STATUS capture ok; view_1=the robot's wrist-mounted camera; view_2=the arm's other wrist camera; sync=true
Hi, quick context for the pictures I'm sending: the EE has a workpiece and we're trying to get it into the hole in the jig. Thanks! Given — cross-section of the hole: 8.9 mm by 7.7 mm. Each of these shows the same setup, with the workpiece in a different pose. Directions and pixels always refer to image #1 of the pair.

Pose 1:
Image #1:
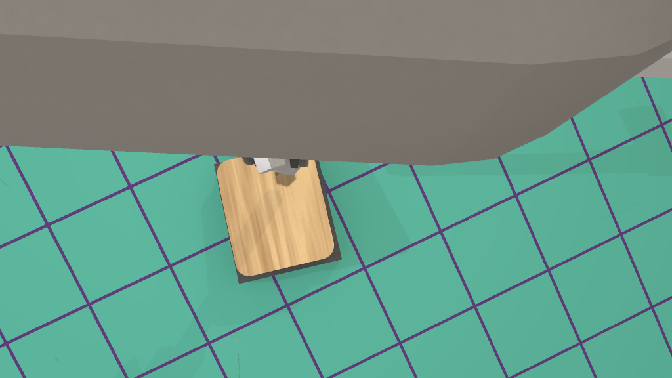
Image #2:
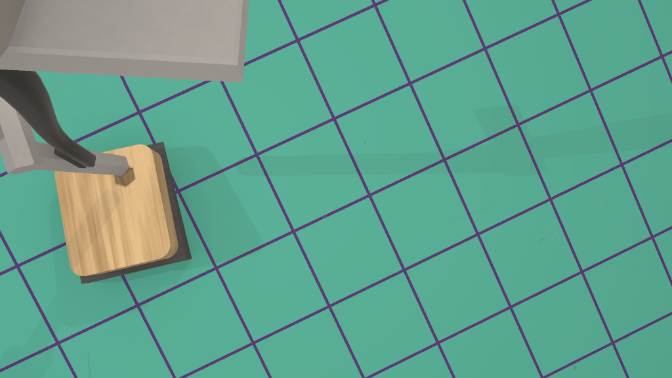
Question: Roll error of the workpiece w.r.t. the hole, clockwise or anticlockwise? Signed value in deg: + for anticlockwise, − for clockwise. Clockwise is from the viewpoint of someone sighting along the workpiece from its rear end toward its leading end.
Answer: +6
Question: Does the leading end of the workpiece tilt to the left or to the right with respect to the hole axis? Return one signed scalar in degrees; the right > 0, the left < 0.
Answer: +2

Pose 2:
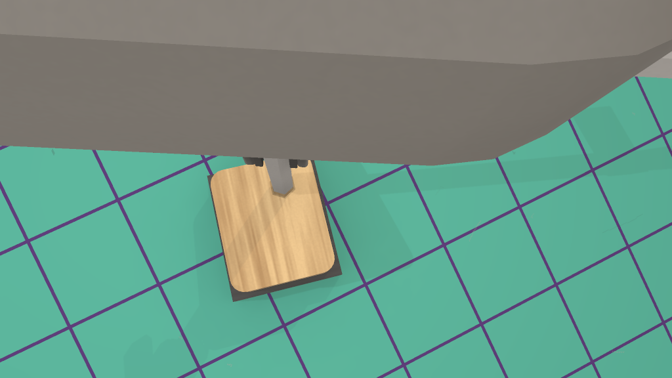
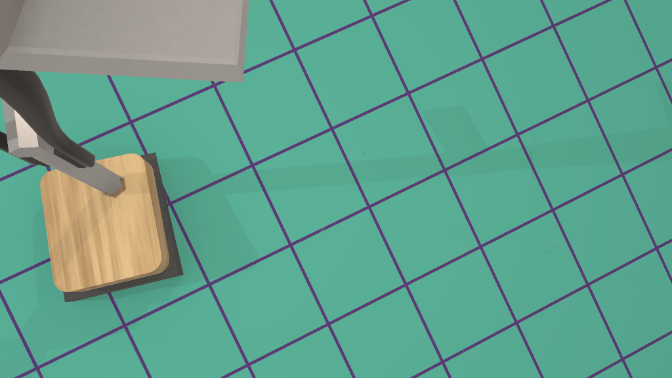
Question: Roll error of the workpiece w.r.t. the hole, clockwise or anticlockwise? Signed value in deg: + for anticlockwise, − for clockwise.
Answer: 0
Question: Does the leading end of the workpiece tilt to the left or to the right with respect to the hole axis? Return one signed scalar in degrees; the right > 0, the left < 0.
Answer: 0

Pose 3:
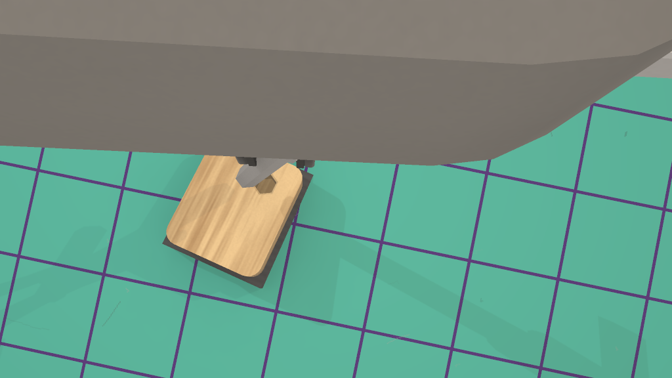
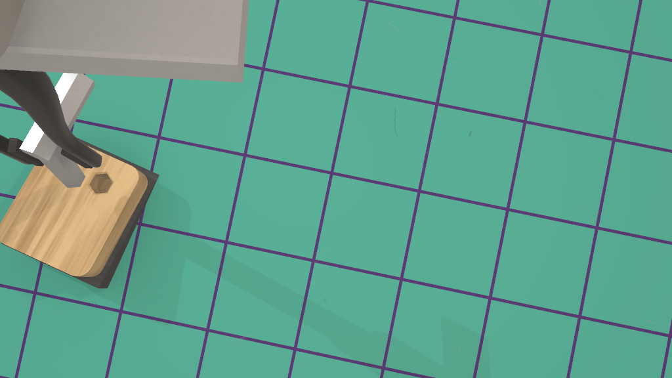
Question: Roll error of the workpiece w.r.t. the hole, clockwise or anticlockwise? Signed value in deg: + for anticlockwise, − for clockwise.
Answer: +3
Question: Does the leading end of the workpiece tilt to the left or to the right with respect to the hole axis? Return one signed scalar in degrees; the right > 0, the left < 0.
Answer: -18
